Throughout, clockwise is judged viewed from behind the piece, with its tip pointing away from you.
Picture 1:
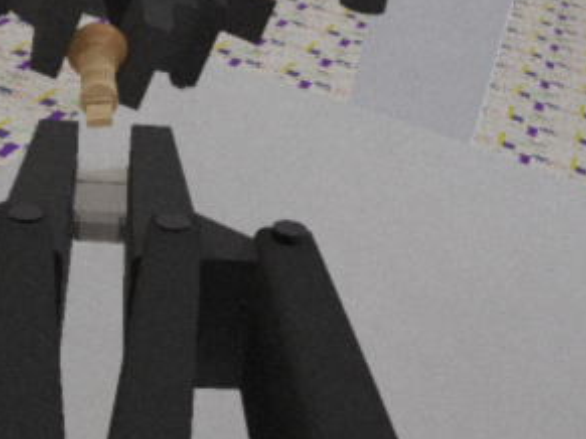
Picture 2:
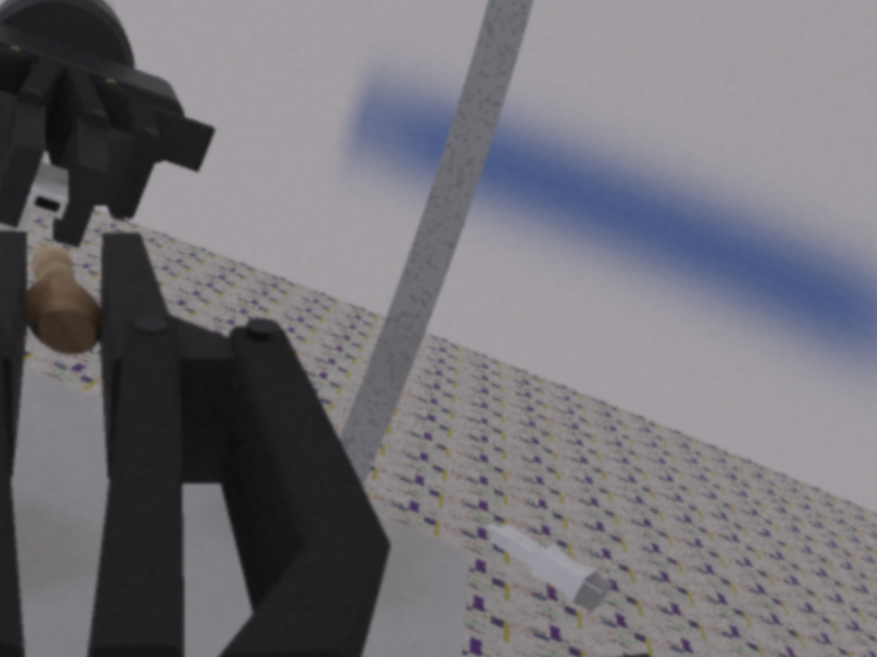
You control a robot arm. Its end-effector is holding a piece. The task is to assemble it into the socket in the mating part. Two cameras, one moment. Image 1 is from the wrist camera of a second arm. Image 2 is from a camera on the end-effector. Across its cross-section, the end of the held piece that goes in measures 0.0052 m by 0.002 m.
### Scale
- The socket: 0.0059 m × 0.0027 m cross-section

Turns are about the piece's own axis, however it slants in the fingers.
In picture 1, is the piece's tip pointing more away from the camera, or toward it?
toward

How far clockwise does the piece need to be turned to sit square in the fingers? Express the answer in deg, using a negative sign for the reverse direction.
-26

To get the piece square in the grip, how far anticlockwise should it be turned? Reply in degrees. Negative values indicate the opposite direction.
+26
